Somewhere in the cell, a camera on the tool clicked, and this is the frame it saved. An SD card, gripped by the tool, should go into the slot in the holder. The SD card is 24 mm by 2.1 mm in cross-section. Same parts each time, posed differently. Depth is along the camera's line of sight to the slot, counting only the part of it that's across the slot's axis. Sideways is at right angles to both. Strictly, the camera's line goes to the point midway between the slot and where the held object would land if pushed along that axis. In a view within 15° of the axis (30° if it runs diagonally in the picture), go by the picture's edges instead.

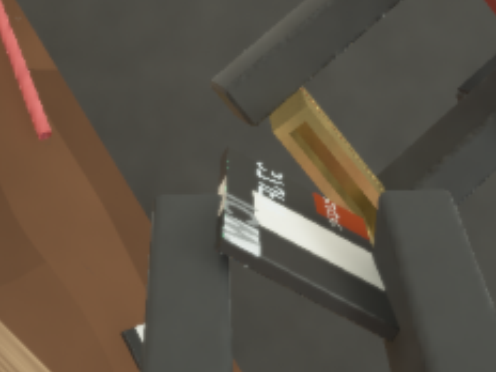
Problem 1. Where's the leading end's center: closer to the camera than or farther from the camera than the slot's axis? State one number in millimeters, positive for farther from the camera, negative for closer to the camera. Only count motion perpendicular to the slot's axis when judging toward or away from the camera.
-10.7
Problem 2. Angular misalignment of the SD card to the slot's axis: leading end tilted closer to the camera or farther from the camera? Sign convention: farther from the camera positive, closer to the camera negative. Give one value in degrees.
0
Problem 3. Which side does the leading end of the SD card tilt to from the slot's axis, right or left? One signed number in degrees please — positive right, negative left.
2
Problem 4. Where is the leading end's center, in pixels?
(292, 187)
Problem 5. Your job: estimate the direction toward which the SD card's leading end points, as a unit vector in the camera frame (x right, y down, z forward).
[0.02, -0.17, 0.99]

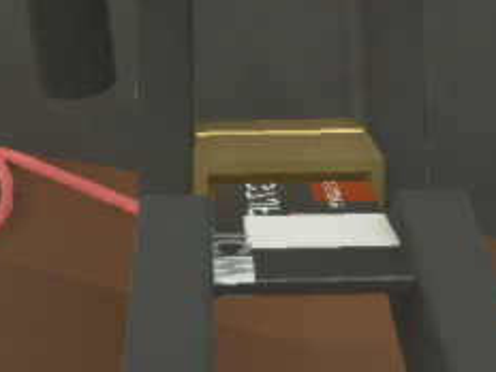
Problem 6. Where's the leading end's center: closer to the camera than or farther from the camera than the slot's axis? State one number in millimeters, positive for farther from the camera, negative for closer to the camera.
0.0
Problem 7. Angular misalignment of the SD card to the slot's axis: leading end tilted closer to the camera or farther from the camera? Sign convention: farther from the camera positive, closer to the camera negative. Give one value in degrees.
0
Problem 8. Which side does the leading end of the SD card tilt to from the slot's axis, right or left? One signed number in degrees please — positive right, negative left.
0
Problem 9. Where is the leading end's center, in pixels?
(289, 189)
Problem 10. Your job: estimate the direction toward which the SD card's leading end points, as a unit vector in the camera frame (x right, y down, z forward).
[-0.01, -0.15, 0.99]

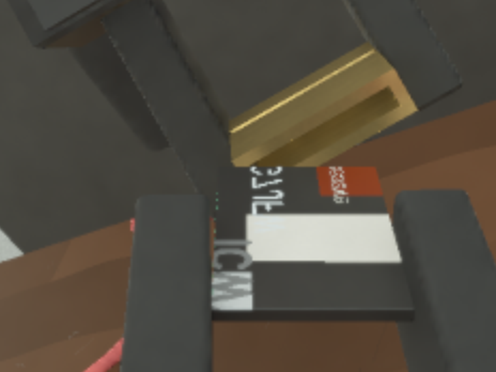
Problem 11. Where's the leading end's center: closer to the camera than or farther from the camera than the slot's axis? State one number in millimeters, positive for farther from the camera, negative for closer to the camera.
1.8
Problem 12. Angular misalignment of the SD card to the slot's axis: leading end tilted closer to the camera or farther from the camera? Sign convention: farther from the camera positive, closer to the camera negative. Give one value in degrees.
-10
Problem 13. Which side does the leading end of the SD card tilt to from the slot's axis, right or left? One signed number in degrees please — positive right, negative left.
6
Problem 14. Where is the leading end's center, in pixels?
(296, 171)
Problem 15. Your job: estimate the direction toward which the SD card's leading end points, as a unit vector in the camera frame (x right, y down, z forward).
[0.02, -0.35, 0.94]

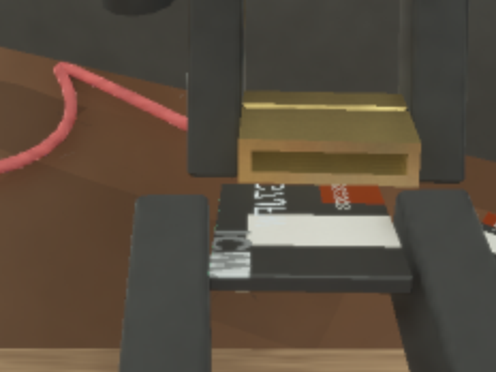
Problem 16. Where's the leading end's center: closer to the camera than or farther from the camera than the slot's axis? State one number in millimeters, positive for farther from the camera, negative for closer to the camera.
-0.6
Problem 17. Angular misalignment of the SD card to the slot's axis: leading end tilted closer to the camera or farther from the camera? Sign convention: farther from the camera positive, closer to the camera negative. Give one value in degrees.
8
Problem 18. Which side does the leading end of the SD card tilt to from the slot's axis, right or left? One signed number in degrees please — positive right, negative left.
-1
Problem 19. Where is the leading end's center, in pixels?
(299, 190)
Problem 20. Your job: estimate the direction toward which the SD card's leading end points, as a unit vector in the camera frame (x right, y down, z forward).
[0.05, -0.13, 0.99]

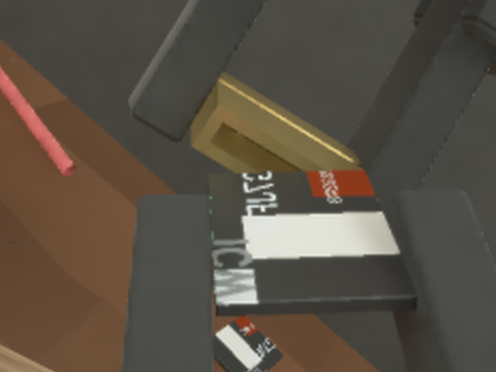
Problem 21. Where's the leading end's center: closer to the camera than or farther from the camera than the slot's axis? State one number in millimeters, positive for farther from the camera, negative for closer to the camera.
0.0
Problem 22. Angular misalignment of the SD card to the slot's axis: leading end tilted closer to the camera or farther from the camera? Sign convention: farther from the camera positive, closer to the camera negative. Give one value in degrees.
-6
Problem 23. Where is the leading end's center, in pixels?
(286, 177)
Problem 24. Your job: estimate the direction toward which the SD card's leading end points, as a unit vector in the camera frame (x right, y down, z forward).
[-0.04, -0.28, 0.96]

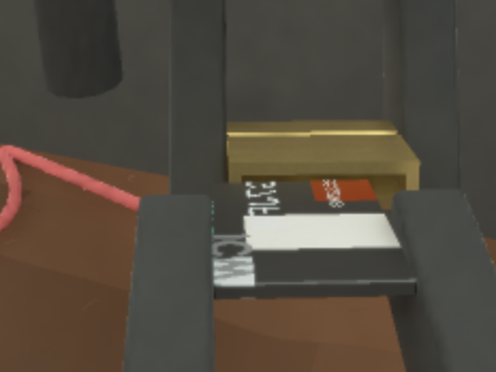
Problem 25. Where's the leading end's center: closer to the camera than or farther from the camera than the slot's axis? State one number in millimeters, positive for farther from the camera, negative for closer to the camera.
-2.0
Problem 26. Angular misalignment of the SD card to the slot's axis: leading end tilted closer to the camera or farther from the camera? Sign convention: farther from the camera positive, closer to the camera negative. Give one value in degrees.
-1
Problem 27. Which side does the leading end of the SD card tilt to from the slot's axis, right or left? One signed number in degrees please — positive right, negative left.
0
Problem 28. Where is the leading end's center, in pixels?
(289, 187)
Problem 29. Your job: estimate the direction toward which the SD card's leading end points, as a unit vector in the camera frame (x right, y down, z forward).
[-0.01, -0.17, 0.99]

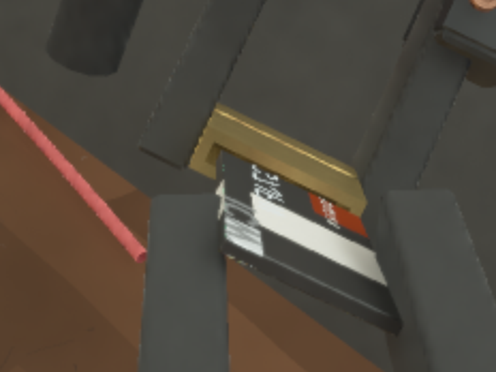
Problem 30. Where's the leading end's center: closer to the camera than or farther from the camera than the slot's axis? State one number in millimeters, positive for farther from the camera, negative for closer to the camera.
-2.9
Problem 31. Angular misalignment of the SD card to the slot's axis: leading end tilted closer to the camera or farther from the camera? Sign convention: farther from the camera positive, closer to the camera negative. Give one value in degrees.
-5
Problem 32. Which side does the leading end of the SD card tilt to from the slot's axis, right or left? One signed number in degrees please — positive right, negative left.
-4
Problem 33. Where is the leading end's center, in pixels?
(287, 189)
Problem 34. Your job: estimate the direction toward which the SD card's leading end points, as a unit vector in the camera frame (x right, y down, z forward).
[-0.01, -0.15, 0.99]

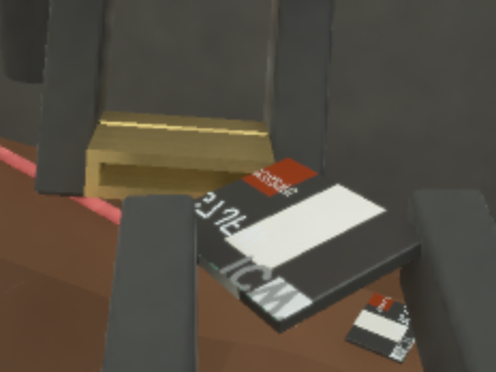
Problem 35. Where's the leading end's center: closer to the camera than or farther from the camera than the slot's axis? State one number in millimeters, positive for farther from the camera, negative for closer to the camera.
-0.4
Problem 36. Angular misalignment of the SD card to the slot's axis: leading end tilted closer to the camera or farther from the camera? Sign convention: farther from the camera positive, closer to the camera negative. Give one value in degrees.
-1
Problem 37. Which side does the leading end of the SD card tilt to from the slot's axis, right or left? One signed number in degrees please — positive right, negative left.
-30
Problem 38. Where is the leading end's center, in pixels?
(224, 191)
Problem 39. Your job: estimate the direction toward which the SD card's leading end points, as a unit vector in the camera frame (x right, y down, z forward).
[-0.50, -0.16, 0.85]
